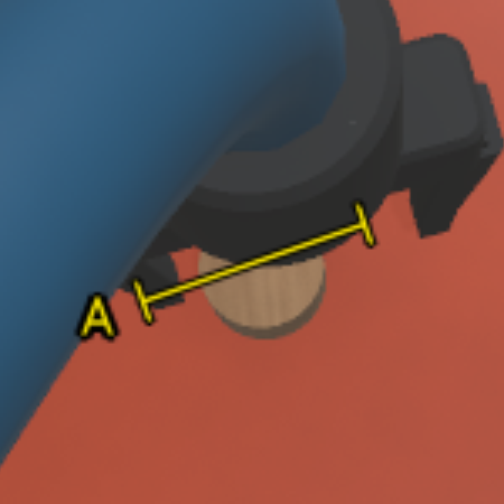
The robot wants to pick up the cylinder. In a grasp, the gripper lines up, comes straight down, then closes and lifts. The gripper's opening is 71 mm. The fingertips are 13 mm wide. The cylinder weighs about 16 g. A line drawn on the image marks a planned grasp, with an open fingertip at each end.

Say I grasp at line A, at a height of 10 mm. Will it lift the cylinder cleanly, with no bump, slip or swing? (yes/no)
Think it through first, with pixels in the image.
Open fingertips: (142, 301) and (364, 224)
Way in: clear.
The fingers overlap it by 14 mm from their tips.
Width at the pads: 36 mm
Once gripped, the pads press on it head-on.
Weight: about 16 g
Center of mass: (263, 272), 4 mm horizontally from the middle of where it's gripped
The pads can hold that.
Answer: yes
